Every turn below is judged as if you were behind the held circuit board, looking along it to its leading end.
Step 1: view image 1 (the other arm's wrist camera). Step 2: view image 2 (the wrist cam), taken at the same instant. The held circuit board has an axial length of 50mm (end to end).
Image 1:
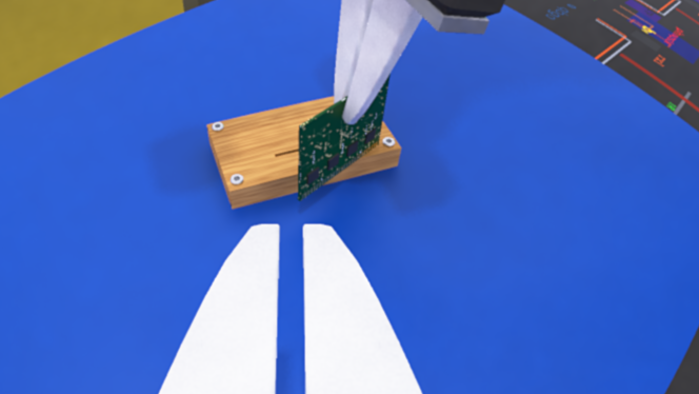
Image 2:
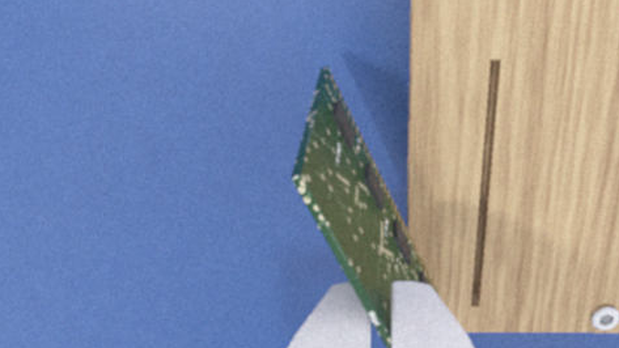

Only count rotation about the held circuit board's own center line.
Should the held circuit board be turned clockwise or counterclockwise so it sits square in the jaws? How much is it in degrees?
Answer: 23.7° clockwise
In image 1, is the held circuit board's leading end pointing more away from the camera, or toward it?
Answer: Away
